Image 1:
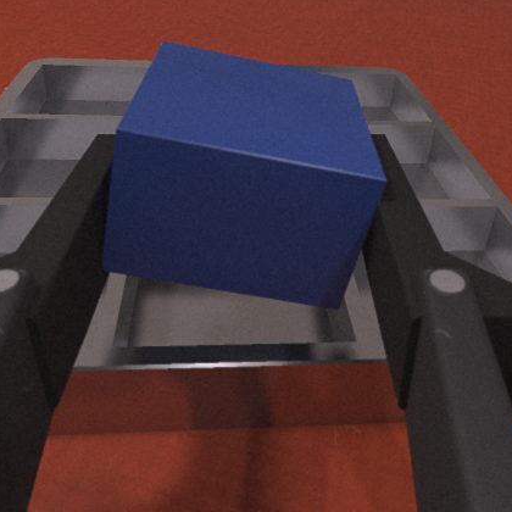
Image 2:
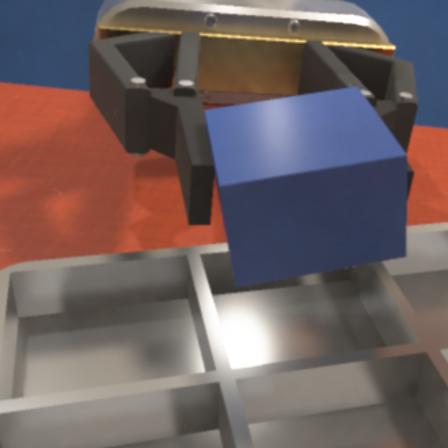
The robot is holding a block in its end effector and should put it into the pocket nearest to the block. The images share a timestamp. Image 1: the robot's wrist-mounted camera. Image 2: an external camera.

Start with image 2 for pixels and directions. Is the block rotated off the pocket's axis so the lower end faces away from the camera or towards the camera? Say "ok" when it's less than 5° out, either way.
ok
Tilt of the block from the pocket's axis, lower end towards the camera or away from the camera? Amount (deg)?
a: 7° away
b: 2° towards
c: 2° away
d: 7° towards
c
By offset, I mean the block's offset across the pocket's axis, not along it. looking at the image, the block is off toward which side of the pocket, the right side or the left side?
the left side
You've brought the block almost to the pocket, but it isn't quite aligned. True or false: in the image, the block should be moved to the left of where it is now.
False
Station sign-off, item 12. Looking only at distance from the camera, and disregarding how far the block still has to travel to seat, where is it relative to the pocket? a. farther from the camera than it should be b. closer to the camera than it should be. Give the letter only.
a
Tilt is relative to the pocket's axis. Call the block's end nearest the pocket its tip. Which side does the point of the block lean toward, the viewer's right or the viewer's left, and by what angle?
The viewer's right, 9°
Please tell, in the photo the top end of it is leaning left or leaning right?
left
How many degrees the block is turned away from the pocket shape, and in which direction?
5° clockwise
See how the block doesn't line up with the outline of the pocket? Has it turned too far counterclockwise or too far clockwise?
clockwise
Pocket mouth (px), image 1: (233, 264)
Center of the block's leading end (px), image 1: (229, 221)
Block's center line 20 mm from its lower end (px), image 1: (247, 145)
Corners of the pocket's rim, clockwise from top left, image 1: (140, 205), (318, 206), (356, 341), (111, 347)
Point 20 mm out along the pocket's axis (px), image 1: (236, 198)
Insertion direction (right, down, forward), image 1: [-0.06, 0.88, 0.47]
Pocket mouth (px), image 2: (302, 294)
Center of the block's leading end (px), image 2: (304, 226)
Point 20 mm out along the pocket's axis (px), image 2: (307, 238)
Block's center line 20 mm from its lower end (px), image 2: (299, 166)
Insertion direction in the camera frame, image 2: [-0.06, 0.84, 0.53]
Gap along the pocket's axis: 1.90 cm
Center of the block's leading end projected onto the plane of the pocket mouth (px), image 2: (300, 279)
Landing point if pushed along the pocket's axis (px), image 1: (227, 284)
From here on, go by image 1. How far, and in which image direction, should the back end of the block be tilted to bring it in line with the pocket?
9° to the left
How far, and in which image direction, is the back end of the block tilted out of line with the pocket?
9° to the right
